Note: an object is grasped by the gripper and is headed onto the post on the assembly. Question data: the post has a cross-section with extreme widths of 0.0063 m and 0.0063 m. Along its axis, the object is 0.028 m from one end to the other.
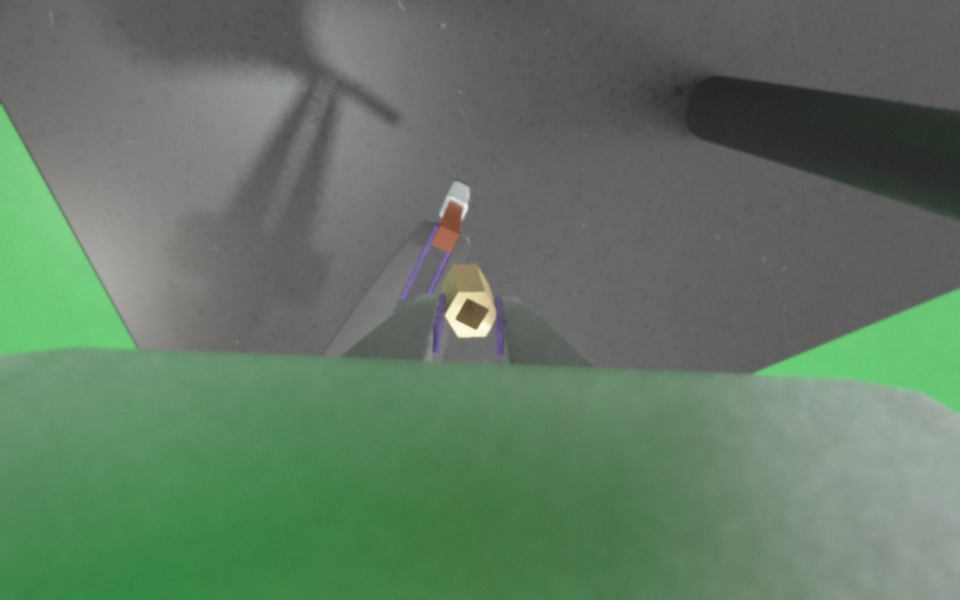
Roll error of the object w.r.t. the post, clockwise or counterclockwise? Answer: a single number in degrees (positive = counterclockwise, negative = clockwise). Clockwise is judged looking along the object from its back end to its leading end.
-4
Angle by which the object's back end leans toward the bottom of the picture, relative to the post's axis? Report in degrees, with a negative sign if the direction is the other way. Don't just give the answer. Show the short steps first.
Leading end at [464, 283]
20 mm back along its center line: [469, 304]
If it were straight, that would be at [463, 301]
The difference has a component of 3.2 px toward the bottom of the picture
At about 3.6 px/mm, that's 3.2 / 3.6 = 0.9 mm
Its back end leans asin(0.9 / 20) = 3° that way, so its leading end points toward the top of the picture
=> 3
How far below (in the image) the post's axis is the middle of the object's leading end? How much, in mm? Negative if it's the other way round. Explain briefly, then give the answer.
Leading end at [464, 283], post at [445, 239]
Gap along the axis ≈ 7.3 mm
Pushed straight on, it lands at [465, 277]
Its miss has a component of 38.1 px toward the bottom of the picture
Scale that way ≈ 3.21 px/mm
Offset = 38.1 / 3.21 = 11.9 mm
=> 11.9
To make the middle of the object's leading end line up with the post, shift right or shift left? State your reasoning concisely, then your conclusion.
Leading end at [464, 283], post at [445, 239]
Gap along the axis ≈ 7.3 mm
Pushed straight on, it lands at [465, 277]
Its miss has a component of 19.3 px right
Scale that way ≈ 3.27 px/mm
Offset = 19.3 / 3.27 = 5.9 mm
=> left
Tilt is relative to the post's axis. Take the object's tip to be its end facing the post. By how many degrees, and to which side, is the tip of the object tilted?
5° to the left
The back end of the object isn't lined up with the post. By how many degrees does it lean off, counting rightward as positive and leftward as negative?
+5°
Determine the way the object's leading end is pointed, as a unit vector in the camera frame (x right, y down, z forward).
[-0.09, -0.31, 0.95]
